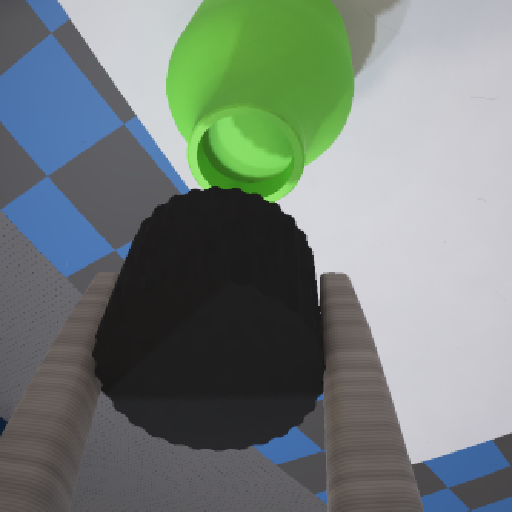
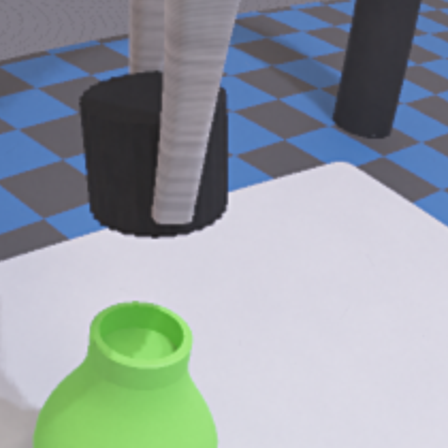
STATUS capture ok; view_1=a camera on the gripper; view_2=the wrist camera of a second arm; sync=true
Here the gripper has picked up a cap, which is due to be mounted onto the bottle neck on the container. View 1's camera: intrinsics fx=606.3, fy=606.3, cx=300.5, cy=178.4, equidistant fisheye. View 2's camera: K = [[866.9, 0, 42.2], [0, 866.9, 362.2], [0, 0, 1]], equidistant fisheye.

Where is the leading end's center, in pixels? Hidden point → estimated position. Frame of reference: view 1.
[221, 270]

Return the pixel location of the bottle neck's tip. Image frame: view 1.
[245, 159]

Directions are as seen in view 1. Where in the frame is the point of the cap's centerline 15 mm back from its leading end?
[215, 317]

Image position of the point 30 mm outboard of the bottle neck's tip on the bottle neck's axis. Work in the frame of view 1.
[231, 230]

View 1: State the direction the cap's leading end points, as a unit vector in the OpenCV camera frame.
[-0.04, -0.40, 0.92]

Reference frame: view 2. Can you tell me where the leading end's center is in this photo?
[158, 203]

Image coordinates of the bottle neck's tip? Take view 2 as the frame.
[141, 331]

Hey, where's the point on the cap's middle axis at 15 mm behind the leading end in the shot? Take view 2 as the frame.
[156, 151]

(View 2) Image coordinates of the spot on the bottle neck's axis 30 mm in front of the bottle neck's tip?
[153, 245]

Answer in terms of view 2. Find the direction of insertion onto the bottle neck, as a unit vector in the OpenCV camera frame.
[-0.03, 0.75, 0.66]

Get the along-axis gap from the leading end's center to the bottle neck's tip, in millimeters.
43.2

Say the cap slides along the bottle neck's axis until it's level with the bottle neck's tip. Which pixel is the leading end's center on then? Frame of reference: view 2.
[141, 332]

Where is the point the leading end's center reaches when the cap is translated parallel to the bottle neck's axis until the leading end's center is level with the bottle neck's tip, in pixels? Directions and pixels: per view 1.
[243, 159]

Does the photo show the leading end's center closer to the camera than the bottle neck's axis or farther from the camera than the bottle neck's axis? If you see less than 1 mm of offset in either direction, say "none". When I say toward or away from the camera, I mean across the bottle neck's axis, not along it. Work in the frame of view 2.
none

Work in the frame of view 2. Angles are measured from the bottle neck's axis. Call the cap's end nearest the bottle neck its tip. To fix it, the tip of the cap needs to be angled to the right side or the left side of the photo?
It needs to be angled to the left side.

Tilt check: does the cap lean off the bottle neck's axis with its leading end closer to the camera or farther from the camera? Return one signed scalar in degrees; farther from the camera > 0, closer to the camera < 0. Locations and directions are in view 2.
-2

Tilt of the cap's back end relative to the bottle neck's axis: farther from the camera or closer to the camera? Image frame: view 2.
farther

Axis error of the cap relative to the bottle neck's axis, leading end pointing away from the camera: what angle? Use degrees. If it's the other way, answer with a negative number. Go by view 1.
9

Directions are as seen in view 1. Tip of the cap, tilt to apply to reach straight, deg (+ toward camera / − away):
9°
